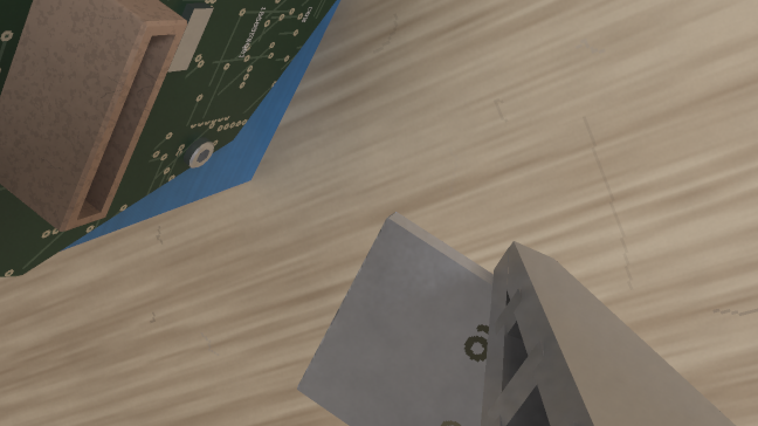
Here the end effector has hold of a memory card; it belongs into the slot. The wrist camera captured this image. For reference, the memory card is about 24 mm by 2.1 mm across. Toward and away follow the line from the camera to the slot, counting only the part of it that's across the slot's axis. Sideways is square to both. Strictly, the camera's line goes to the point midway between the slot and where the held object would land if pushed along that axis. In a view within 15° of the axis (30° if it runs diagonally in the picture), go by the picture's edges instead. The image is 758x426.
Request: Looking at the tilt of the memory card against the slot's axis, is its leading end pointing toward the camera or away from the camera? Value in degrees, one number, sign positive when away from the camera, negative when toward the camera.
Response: -1
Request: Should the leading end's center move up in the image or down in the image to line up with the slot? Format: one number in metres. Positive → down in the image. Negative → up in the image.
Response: -0.0004
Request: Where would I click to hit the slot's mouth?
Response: x=124, y=130
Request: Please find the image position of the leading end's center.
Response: x=343, y=303
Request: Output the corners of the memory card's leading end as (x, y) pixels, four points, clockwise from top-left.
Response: x=386, y=216, x=395, y=210, x=305, y=379, x=295, y=388
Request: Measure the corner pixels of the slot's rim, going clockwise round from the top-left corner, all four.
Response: x=151, y=35, x=175, y=34, x=100, y=212, x=76, y=220
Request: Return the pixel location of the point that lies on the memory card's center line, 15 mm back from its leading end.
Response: x=461, y=381
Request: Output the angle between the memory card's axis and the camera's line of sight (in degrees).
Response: 80°
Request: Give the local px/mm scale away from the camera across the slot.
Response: 4.8
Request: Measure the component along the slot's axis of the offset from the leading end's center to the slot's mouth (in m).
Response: 0.0325 m
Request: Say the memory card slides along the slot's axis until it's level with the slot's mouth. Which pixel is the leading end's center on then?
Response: x=119, y=131
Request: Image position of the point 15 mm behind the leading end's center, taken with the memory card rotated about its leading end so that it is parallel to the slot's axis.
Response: x=456, y=389
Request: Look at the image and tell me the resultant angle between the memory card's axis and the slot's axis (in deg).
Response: 4°
